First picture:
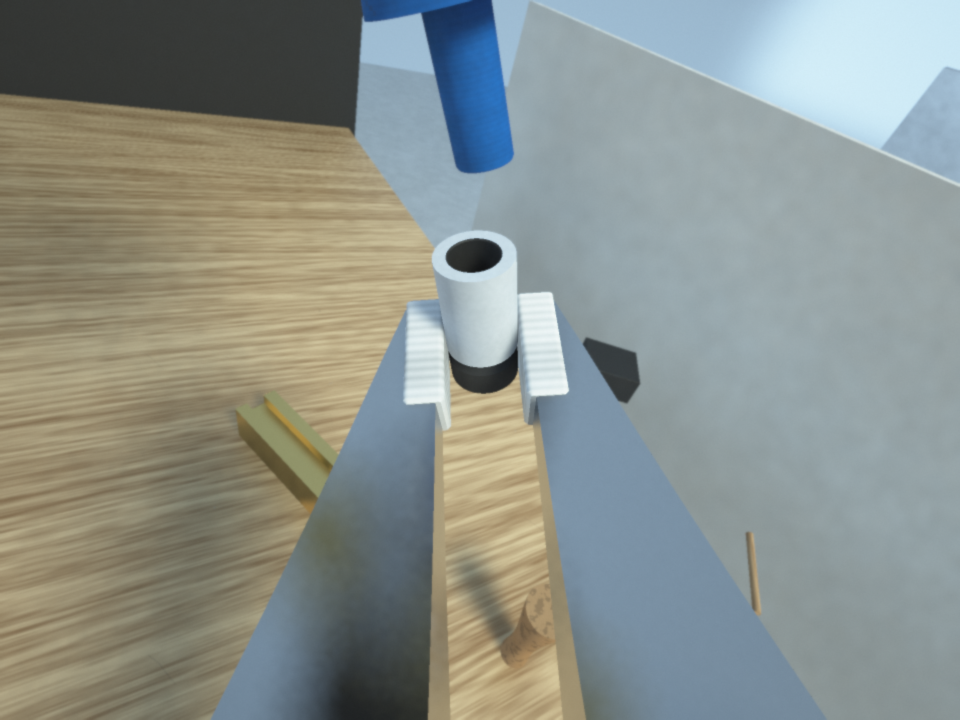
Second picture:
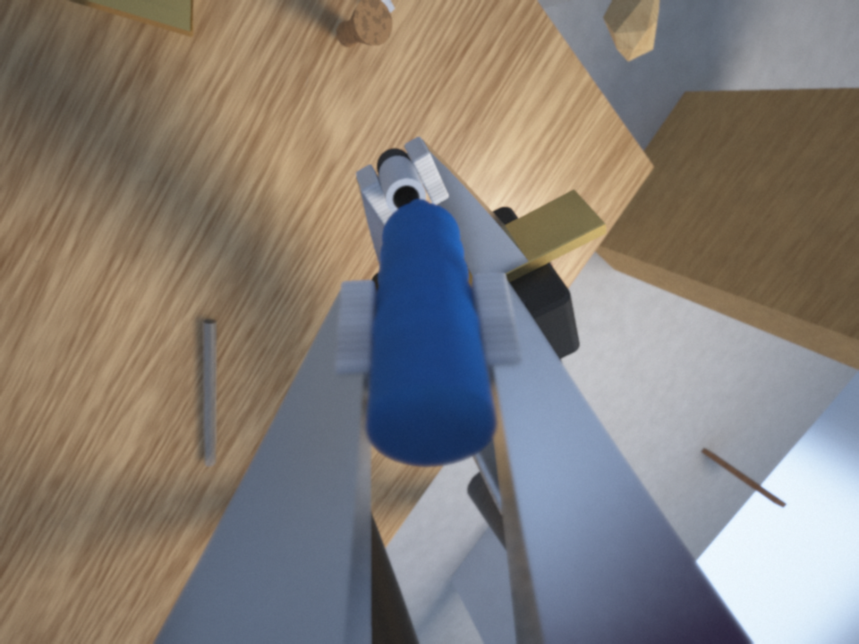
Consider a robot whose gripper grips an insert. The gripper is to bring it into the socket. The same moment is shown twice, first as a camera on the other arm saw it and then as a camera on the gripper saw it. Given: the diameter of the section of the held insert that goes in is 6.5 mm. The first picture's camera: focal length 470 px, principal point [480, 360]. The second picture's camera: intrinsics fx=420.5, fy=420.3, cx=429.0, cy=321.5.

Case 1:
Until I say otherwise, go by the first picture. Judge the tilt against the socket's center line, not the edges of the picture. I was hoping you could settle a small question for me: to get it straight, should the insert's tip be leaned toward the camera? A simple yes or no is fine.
No
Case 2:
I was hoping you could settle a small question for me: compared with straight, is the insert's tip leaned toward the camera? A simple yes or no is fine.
Yes
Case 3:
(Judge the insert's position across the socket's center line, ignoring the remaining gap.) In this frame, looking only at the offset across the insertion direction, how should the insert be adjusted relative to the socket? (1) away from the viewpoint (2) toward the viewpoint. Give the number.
2
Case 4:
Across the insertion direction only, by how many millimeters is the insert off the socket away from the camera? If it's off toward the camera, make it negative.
+1.0 mm
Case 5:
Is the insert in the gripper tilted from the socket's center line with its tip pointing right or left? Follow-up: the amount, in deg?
right, 7°
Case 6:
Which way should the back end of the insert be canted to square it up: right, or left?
It should be canted right.
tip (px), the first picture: [485, 161]
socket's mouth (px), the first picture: [473, 254]
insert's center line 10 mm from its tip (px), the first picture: [465, 57]
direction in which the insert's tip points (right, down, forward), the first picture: [0.19, 0.74, 0.65]
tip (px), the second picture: [419, 211]
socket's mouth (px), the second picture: [406, 198]
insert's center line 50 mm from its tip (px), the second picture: [427, 349]
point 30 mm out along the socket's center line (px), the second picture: [428, 260]
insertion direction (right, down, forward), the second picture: [-0.20, -0.66, 0.73]
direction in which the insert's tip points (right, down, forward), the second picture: [-0.04, -0.62, 0.78]
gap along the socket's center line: 11.4 mm
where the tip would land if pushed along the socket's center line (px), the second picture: [411, 191]
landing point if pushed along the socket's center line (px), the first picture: [490, 248]
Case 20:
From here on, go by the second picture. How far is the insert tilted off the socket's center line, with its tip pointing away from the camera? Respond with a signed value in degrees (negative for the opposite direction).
7
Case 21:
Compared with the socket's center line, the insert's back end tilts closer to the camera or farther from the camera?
closer
